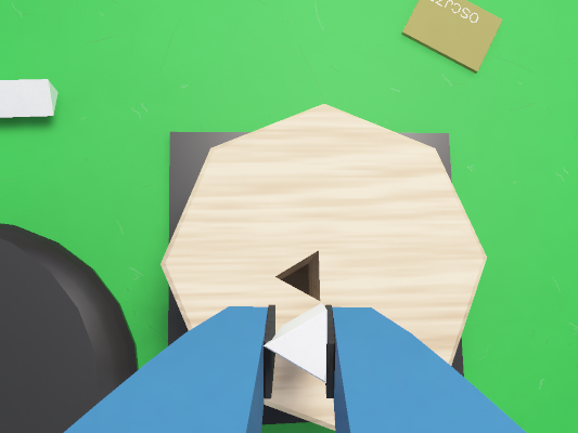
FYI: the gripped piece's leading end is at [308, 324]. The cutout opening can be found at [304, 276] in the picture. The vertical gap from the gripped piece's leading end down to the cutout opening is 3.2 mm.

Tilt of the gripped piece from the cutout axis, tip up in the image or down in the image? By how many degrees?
3° up

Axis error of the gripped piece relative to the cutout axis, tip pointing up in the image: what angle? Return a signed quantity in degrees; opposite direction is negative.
3

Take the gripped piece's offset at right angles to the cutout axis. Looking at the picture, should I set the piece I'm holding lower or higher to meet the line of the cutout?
higher

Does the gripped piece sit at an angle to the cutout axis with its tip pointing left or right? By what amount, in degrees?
5° right

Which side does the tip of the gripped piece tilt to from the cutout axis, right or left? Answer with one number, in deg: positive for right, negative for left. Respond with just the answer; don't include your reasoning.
5
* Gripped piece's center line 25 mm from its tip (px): [308, 329]
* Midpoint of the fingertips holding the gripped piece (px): [299, 330]
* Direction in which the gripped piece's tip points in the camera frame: [-0.04, 0.11, 0.99]
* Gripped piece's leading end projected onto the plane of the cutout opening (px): [308, 324]
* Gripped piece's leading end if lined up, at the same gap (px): [305, 275]
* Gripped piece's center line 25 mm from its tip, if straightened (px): [317, 323]
